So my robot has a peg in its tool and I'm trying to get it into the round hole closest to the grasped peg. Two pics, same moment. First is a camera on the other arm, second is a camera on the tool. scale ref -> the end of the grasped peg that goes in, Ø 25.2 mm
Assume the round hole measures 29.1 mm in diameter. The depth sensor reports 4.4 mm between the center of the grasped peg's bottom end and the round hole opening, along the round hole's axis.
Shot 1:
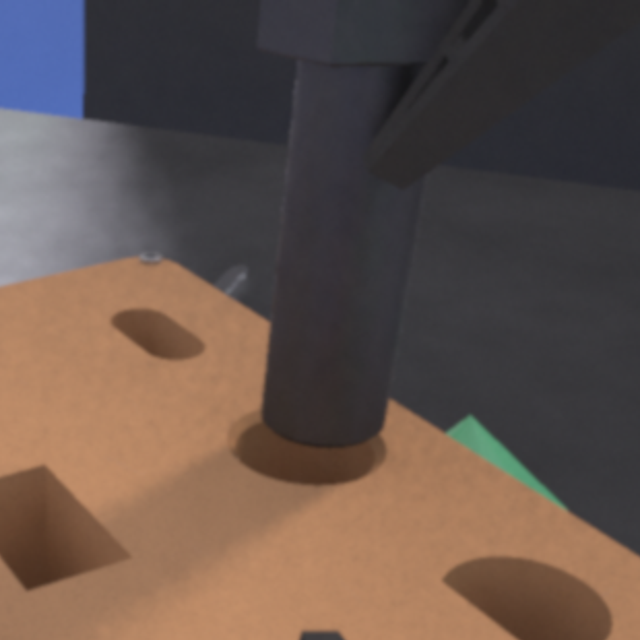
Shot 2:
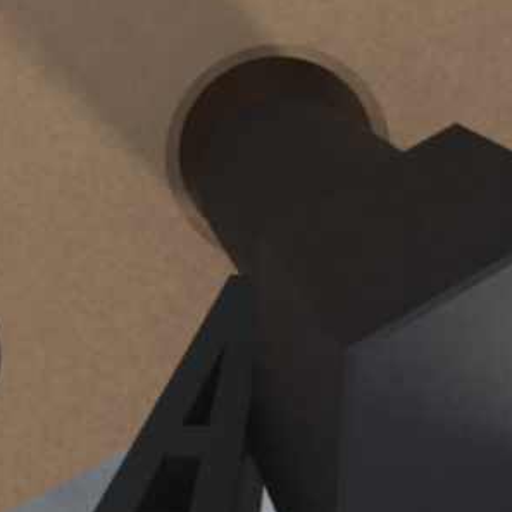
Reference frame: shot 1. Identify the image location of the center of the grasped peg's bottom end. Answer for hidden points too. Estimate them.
[321, 424]
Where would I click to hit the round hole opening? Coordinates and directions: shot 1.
[305, 443]
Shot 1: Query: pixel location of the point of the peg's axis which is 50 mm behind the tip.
[355, 181]
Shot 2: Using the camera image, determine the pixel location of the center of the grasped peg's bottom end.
[285, 180]
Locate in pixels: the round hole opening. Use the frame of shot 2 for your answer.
[280, 156]
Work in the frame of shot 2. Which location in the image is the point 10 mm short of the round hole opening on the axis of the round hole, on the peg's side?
[289, 169]
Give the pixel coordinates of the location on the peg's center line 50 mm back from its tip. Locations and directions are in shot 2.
[375, 271]
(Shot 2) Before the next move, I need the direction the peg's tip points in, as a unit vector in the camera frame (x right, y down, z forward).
[-0.32, -0.20, 0.93]
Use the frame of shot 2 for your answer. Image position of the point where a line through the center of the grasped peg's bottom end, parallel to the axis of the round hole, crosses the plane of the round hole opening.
[281, 174]
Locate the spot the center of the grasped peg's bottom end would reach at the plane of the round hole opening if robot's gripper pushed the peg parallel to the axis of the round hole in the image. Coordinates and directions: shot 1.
[318, 442]
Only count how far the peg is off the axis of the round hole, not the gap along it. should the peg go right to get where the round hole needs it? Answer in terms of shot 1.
no
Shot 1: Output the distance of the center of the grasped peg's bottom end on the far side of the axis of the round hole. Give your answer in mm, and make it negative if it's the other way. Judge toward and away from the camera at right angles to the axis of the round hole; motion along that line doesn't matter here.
+1
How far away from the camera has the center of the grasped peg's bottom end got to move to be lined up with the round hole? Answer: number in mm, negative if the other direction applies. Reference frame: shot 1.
-1
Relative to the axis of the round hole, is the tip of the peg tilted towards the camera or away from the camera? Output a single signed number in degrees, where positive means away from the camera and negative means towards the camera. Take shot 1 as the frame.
-4
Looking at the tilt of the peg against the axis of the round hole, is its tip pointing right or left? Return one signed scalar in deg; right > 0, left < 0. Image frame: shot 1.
+1
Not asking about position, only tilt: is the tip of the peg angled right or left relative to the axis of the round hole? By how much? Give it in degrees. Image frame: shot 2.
left, 4°
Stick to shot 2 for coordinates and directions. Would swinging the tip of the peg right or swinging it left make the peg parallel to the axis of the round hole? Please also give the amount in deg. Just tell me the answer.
right, 4°
